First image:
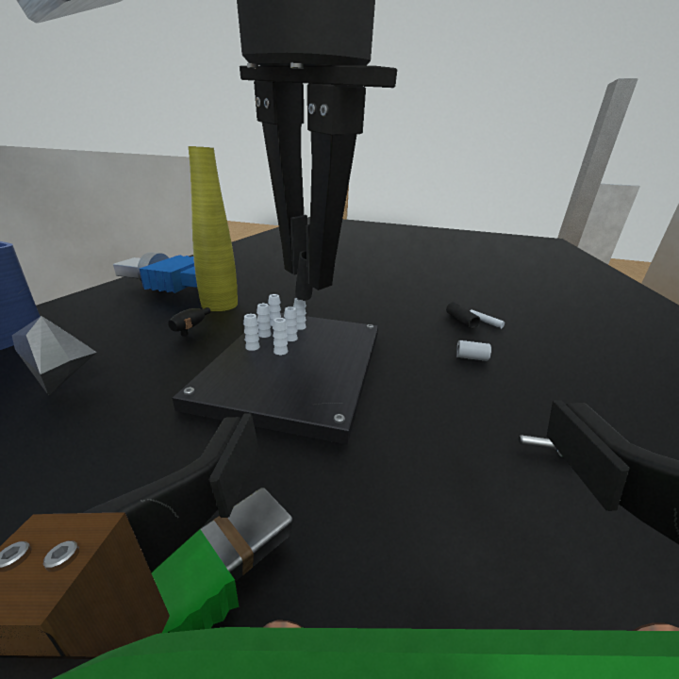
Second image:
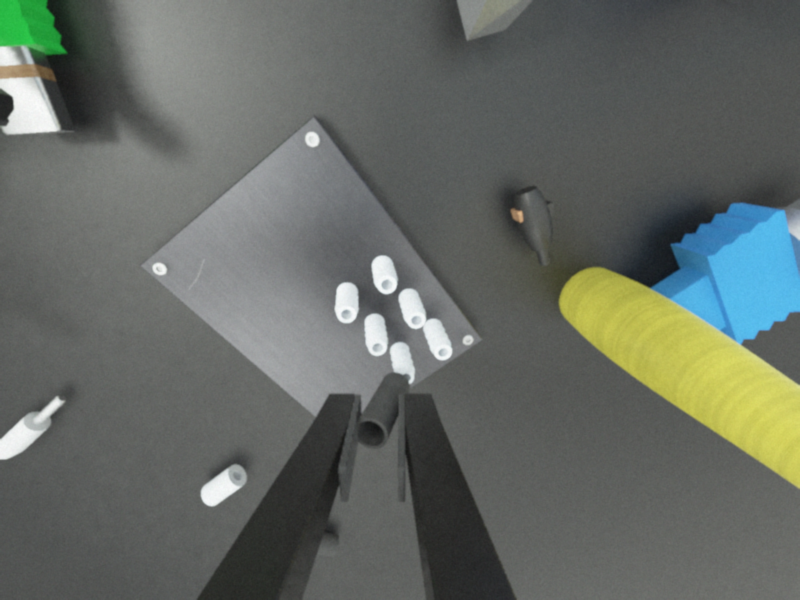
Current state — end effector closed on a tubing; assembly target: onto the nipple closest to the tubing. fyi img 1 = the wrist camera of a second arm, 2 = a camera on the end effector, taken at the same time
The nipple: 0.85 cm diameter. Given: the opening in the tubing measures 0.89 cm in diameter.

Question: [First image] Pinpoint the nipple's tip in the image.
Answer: (299, 299)

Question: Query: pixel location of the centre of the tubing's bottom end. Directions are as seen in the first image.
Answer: (303, 295)

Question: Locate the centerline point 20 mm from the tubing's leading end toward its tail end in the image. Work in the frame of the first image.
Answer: (306, 270)

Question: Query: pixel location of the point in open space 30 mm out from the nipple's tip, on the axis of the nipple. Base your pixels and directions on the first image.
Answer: (299, 254)

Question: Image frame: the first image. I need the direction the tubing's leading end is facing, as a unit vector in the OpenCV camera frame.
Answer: [-0.18, 0.66, 0.73]

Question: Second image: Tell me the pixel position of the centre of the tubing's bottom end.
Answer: (396, 384)

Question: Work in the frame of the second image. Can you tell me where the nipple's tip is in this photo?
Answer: (405, 378)

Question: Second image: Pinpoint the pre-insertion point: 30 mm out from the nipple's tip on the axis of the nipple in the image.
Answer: (417, 433)

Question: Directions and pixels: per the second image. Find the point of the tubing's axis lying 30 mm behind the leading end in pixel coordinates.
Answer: (371, 431)

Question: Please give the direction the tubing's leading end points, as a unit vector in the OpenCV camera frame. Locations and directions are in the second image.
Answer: [0.24, -0.27, 0.93]

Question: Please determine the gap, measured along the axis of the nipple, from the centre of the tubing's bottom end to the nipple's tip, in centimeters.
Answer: 0.40 cm

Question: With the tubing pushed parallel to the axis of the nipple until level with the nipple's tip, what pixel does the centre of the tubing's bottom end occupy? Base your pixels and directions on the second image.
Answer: (395, 378)

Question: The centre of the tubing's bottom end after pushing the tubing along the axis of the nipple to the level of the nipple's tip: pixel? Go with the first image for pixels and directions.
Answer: (303, 301)

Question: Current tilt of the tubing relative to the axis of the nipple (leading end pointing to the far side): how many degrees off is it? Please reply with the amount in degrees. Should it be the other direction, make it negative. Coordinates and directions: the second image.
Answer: +11

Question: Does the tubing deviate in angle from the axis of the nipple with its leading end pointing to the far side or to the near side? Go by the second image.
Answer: Far side

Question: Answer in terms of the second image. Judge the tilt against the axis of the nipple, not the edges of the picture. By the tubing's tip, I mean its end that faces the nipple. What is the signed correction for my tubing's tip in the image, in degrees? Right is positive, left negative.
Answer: -19°

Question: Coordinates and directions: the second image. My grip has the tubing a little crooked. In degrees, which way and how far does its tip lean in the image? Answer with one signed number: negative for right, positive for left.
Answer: -19°

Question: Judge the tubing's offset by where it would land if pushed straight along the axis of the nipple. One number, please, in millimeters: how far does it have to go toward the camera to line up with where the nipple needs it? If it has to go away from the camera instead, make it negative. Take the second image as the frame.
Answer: -0.8 mm

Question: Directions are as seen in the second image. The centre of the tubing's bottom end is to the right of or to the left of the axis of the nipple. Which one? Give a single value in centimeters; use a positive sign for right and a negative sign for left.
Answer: -0.42
